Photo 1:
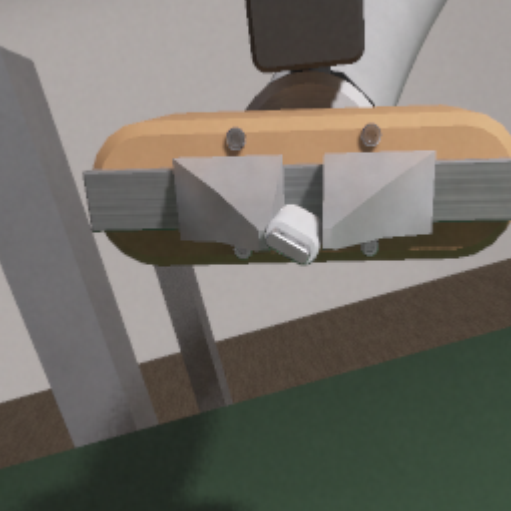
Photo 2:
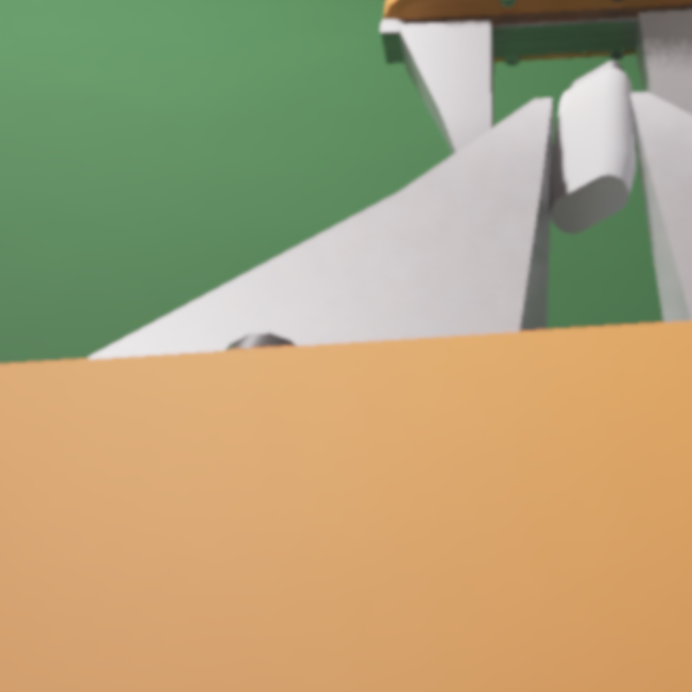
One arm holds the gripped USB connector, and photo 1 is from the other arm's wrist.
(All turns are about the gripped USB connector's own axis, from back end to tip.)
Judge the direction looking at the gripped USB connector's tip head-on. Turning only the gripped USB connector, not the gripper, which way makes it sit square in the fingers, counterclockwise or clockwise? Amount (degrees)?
Counterclockwise, 28°
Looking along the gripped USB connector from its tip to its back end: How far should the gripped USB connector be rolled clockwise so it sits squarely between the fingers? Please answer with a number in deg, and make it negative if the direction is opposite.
-28
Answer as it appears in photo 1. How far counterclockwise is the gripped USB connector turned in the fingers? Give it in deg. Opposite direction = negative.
-28
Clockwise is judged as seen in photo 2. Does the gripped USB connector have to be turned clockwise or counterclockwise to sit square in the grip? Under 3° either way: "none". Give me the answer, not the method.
Clockwise
